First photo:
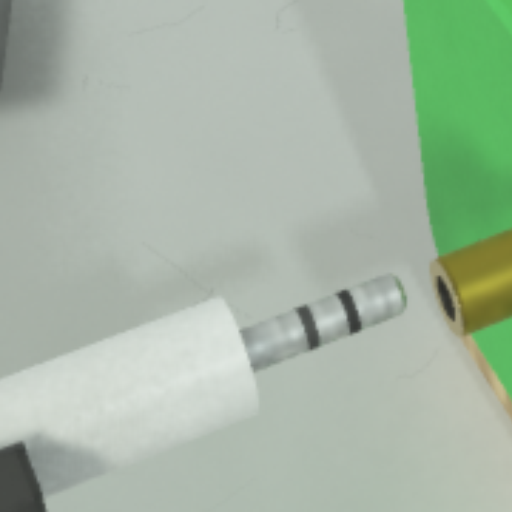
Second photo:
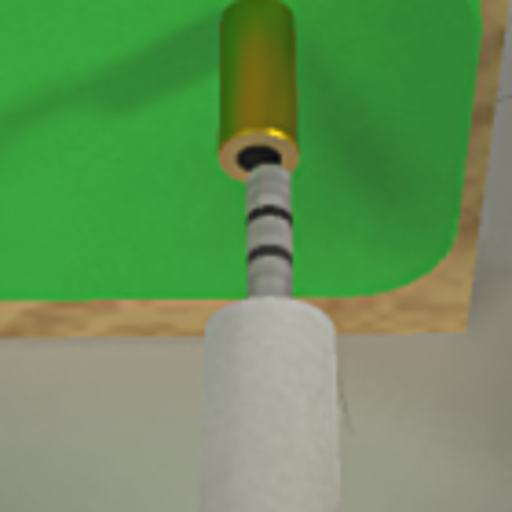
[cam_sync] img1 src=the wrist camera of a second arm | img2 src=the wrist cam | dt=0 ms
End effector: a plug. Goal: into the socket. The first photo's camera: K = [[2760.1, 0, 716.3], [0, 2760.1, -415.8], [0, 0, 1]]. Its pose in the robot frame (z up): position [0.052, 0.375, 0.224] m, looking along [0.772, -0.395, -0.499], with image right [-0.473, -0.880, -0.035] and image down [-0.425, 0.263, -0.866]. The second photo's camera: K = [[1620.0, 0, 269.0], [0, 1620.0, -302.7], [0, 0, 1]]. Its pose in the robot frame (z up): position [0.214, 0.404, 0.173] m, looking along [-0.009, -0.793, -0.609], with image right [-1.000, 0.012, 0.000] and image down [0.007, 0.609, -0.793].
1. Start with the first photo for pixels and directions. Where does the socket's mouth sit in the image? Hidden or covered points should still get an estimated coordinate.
[446, 298]

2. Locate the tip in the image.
[401, 291]

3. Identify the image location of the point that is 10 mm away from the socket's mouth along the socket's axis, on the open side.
[333, 343]

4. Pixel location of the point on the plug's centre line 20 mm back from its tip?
[165, 383]

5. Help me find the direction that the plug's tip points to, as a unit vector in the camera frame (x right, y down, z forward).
[0.89, -0.26, 0.38]

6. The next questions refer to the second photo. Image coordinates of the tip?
[269, 173]

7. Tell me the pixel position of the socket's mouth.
[258, 158]

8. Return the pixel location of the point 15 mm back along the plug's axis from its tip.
[269, 346]

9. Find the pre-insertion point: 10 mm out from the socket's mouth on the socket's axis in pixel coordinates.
[259, 264]

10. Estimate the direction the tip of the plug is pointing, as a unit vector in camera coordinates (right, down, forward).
[0.00, -0.61, 0.79]

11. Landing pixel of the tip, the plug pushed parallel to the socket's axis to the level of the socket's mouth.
[268, 131]

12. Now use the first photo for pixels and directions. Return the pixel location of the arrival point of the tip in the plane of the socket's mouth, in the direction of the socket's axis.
[447, 273]

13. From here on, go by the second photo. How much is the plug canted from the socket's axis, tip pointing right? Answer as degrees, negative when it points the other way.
1

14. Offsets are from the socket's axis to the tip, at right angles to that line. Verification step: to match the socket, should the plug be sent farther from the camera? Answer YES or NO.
YES

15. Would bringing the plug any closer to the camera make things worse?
Yes
